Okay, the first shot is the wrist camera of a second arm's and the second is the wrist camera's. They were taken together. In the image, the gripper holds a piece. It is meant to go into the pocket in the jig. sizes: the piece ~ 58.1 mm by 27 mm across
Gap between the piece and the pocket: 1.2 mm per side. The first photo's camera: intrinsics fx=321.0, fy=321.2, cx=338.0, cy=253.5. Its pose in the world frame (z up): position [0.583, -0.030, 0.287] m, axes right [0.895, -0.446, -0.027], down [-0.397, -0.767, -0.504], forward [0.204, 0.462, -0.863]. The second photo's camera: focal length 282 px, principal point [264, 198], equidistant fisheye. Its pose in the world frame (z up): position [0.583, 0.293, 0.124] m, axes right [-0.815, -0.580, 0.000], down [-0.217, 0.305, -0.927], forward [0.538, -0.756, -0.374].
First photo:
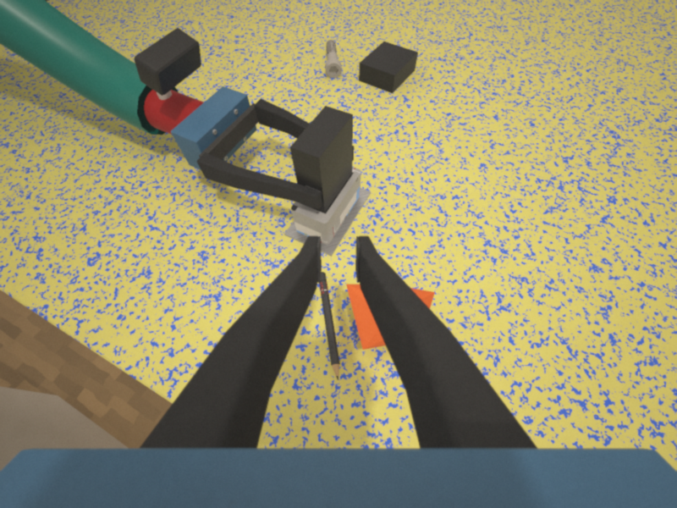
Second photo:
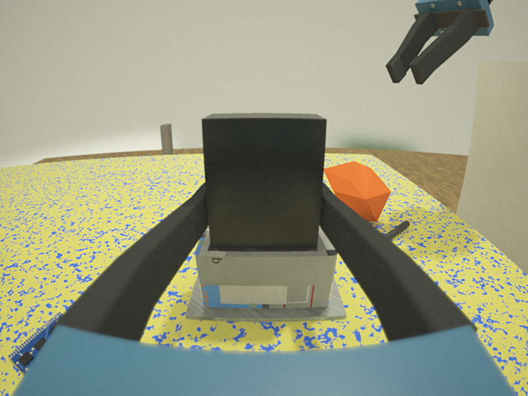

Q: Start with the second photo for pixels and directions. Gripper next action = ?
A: It's lined up and straight, so push it straight in.
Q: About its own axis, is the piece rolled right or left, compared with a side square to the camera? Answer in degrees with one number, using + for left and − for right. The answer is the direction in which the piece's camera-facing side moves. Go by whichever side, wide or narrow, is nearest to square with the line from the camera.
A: 0
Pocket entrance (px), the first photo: [327, 187]
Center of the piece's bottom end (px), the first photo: [327, 187]
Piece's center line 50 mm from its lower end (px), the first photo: [323, 148]
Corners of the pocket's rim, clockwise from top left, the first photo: [329, 163], [354, 172], [325, 214], [299, 203]
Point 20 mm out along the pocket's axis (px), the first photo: [326, 173]
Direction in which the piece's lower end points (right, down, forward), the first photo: [0.03, 0.50, 0.86]
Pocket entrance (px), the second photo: [262, 238]
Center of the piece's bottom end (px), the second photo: [263, 236]
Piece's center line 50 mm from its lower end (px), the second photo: [264, 151]
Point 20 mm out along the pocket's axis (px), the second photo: [262, 206]
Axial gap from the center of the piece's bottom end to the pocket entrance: 1.1 mm
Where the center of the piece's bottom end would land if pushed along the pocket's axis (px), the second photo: [263, 238]
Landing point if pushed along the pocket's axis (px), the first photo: [327, 187]
